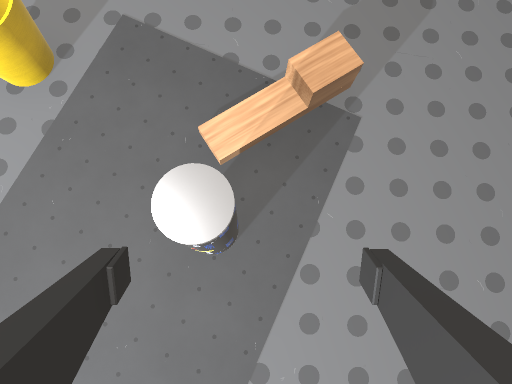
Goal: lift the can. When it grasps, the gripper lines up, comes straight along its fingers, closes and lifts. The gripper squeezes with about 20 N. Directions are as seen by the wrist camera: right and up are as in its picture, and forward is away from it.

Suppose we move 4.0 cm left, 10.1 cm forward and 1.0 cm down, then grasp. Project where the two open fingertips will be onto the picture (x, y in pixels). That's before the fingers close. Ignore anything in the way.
(123, 248) and (256, 248)

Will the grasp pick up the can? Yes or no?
No
